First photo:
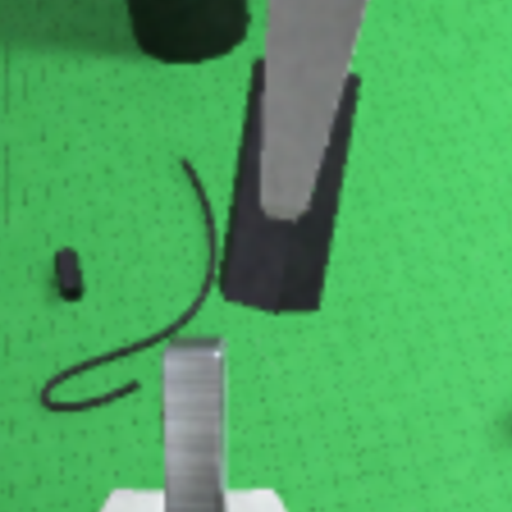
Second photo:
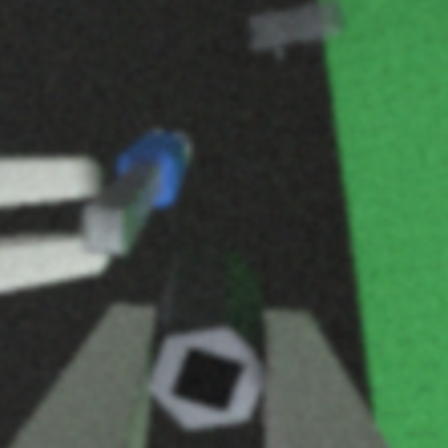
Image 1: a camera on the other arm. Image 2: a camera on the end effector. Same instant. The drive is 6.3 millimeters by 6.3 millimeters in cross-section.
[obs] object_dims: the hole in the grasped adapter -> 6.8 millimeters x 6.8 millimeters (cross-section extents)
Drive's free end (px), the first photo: [195, 342]
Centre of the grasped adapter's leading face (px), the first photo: [266, 298]
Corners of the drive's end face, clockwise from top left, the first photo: [174, 334], [222, 336], [217, 351], [166, 349]
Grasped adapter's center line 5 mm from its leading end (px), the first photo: [274, 258]
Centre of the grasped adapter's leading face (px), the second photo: [211, 285]
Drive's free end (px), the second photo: [104, 232]
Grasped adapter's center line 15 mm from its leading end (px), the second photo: [209, 330]
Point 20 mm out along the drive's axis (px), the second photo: [83, 259]
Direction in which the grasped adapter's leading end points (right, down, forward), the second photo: [0.00, -0.17, 0.99]
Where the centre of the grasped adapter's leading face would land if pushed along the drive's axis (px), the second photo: [211, 284]
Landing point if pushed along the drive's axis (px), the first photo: [266, 307]
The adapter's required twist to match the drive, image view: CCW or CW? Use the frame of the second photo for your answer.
CCW
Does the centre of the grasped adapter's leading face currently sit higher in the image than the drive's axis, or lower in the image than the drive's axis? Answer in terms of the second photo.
Lower
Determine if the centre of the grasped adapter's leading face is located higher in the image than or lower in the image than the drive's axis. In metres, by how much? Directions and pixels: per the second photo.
0.0072 m lower
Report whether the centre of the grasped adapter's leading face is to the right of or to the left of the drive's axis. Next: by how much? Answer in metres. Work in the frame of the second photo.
0.0148 m right
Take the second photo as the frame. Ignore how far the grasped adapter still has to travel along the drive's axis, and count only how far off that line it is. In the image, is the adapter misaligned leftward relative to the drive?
No
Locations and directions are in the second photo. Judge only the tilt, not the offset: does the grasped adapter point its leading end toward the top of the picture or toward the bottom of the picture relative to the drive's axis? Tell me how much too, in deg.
9.1° up
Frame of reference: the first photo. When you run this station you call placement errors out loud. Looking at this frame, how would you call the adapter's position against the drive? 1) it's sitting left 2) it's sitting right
2
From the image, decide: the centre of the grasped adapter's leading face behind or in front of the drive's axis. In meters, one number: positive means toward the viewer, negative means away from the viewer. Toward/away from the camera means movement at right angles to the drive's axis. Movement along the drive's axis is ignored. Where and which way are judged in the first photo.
-0.0143
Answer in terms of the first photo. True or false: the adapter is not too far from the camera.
False
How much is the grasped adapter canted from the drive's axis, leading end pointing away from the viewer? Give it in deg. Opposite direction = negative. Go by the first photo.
0.7
